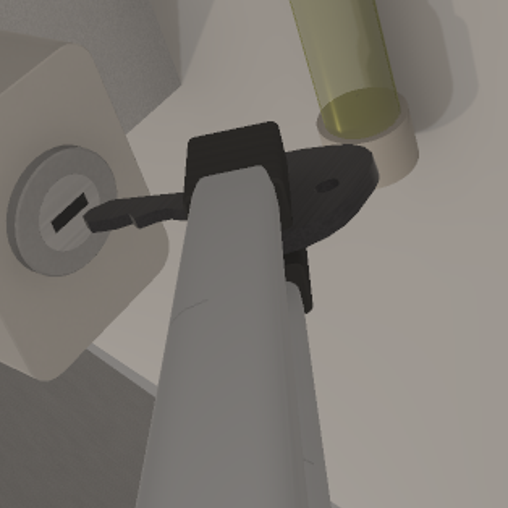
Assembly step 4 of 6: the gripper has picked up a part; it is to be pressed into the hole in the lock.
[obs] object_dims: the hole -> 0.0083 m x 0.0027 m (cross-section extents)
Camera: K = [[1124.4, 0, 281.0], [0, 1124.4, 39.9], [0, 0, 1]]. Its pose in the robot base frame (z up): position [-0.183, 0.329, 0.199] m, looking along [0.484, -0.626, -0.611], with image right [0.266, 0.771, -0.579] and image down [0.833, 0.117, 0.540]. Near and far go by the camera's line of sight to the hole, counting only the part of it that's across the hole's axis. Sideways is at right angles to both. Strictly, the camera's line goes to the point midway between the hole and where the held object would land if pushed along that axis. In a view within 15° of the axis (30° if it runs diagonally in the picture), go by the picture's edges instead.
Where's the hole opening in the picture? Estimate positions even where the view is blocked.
[69, 212]
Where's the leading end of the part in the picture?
[88, 218]
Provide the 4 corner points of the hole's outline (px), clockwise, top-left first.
[50, 221], [83, 191], [88, 203], [56, 233]
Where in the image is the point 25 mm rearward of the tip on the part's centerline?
[203, 207]
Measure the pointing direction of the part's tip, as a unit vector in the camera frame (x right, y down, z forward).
[-0.83, 0.16, 0.54]
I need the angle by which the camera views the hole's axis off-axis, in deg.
42.9 degrees
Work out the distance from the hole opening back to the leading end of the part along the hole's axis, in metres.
0.0049 m
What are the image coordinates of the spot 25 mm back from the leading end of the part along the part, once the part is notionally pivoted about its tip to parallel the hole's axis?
[192, 252]
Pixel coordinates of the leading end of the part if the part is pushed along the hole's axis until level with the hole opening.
[70, 211]
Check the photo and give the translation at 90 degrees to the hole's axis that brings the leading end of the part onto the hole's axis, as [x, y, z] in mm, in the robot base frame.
[0.1, 0.0, 0.1]
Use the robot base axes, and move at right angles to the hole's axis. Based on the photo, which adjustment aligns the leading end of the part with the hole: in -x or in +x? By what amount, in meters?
+x, 0.0001 m
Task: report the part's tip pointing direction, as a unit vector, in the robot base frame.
[0.17, -0.96, 0.24]
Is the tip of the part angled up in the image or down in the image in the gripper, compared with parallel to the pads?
Down
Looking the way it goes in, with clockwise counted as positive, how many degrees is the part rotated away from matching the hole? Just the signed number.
+8.5
